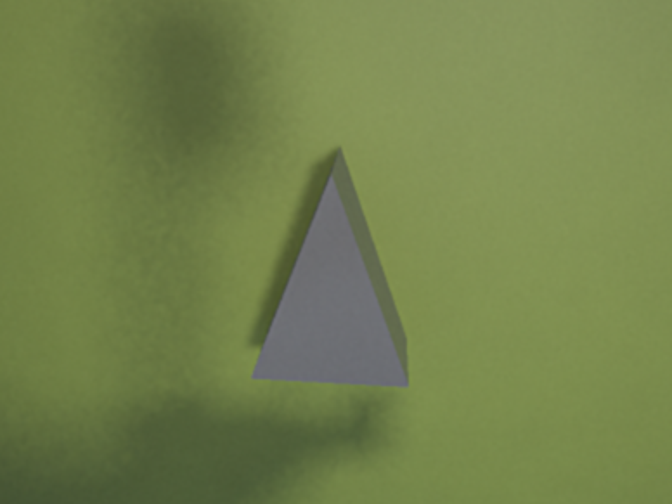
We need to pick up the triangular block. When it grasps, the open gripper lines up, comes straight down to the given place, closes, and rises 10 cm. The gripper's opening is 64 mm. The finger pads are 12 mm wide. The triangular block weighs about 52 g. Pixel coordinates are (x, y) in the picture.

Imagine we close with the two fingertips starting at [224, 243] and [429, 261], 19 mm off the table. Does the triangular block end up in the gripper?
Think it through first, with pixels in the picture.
Way in: clear.
The fingers overlap it by 11 mm from their tips.
Width at the pads: 25 mm
Once gripped, the pads press on it about 20° from head-on.
Weight: about 52 g
Center of mass: [334, 300], 20 mm horizontally from the middle of where it's gripped
The pads can hold that.
Answer: Yes
